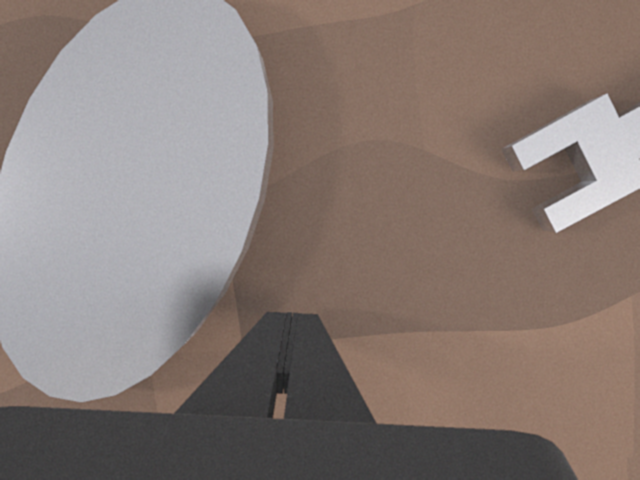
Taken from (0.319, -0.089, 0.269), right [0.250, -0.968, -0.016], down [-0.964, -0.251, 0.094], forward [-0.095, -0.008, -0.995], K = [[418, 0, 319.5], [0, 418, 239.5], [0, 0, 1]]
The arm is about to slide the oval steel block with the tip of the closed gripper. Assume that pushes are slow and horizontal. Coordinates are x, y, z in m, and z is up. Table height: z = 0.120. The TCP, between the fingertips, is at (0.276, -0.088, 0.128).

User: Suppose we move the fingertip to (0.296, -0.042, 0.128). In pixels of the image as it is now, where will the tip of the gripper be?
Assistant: (176, 231)

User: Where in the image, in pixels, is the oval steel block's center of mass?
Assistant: (134, 202)

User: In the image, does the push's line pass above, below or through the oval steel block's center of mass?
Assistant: Through it

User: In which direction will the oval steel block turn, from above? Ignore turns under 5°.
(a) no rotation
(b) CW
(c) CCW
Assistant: a

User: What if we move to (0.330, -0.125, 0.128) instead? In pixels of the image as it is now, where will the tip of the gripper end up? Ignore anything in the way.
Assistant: (440, 197)

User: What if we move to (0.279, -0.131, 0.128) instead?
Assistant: (413, 345)
